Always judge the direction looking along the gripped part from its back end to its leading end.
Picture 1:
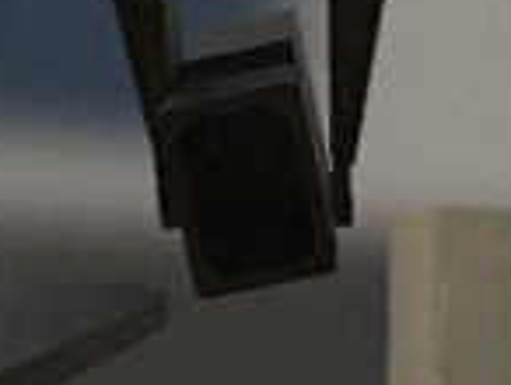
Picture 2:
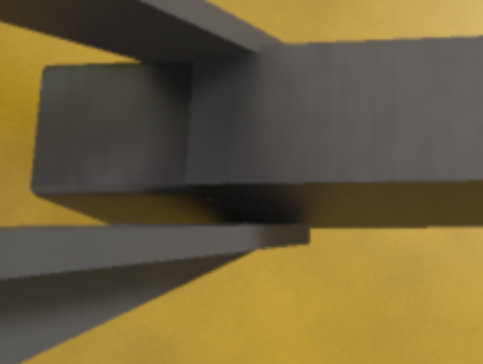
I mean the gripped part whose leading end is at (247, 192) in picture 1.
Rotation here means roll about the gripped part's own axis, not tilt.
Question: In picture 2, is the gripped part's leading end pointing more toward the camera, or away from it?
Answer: away
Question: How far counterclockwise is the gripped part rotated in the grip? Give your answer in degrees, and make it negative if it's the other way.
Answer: -10.9
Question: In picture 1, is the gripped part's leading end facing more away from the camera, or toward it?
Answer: toward
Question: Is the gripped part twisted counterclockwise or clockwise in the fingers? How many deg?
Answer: 10.9 degrees clockwise
